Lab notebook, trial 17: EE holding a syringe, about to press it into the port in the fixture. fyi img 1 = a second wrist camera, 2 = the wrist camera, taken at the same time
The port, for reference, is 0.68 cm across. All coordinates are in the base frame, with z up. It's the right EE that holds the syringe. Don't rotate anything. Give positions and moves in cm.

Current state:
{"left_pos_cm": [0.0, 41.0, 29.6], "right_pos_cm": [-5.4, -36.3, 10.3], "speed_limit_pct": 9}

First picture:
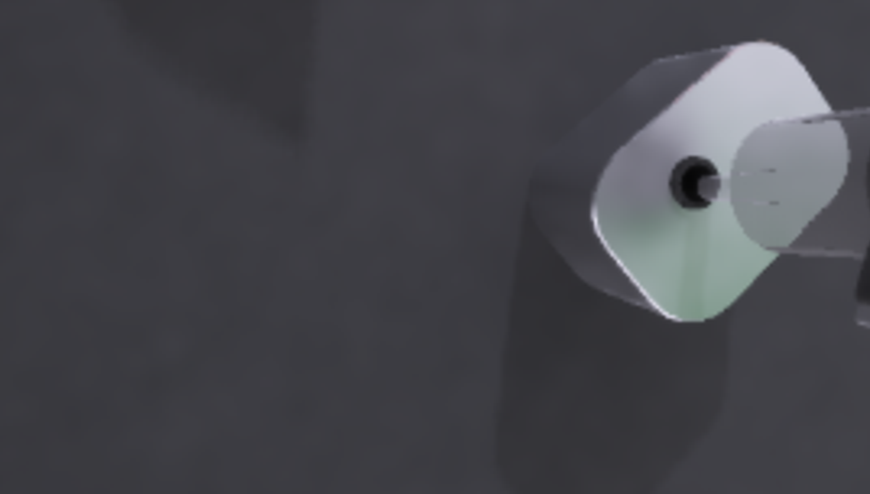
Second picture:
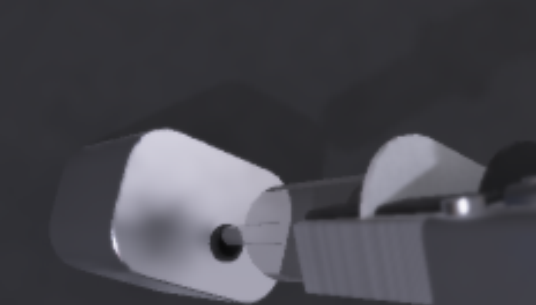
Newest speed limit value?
9%
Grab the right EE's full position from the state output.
[-5.4, -36.3, 10.3]
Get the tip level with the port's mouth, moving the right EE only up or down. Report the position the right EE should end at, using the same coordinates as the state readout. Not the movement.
[-5.4, -36.3, 10.3]
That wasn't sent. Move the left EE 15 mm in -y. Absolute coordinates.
[0.0, 39.5, 29.6]
